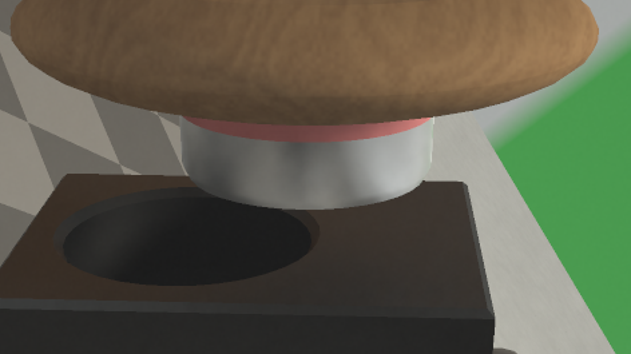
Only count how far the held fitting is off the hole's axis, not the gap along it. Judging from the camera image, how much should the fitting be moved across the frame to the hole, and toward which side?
12.8 mm toward the left

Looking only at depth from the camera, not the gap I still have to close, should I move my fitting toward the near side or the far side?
Toward the far side.

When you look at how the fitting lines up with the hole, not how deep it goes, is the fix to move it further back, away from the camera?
Yes

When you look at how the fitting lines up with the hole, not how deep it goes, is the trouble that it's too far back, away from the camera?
No
